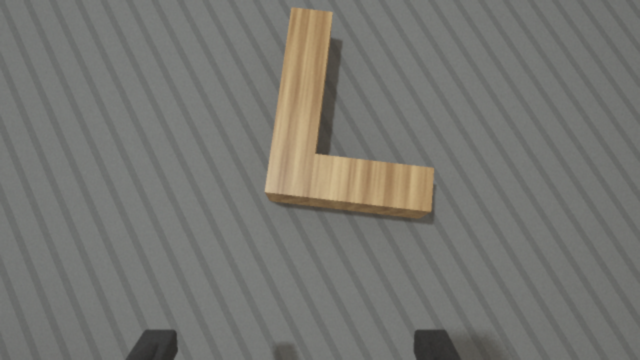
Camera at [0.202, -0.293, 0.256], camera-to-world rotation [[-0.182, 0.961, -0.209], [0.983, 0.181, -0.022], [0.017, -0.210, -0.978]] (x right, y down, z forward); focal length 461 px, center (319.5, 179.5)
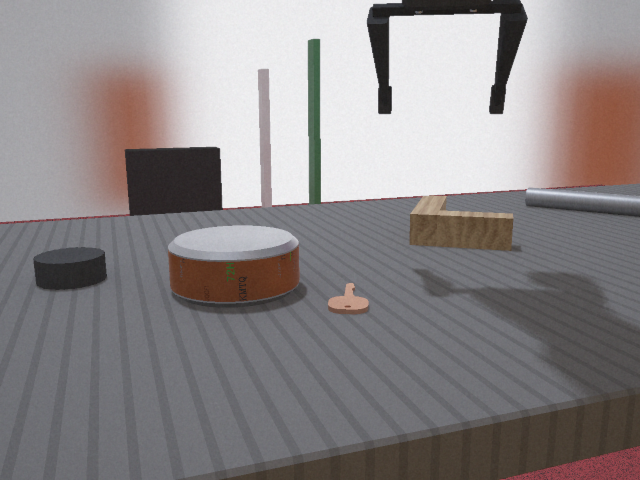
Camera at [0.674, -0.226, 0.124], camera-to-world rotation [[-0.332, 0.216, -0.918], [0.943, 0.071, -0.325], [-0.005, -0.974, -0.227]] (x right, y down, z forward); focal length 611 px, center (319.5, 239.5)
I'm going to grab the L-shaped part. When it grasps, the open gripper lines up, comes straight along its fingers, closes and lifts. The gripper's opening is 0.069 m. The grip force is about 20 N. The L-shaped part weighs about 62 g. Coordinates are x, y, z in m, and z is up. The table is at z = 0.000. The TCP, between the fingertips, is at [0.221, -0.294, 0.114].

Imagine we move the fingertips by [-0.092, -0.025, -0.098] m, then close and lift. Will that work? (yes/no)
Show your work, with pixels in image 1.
Open fingertips: [226, 132] and [352, 133]
Their height above the table: 0.015 m
Way in: clear.
The fingers overlap it by 0.014 m from their tips.
Width at the pads: 0.023 m
Once gripped, the pads press on it about 5° from head-on.
Weight: about 62 g
Center of mass: [325, 136]
The pads can hold that.
Answer: yes

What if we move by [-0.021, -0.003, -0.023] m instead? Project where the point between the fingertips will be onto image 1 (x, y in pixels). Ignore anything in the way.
[301, 267]

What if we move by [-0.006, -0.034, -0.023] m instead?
[206, 296]

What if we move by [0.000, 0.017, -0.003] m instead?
[352, 350]

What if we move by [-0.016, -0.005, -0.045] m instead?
[294, 282]

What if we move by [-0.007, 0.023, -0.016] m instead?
[371, 325]

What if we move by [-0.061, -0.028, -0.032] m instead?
[258, 154]

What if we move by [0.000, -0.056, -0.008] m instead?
[122, 304]
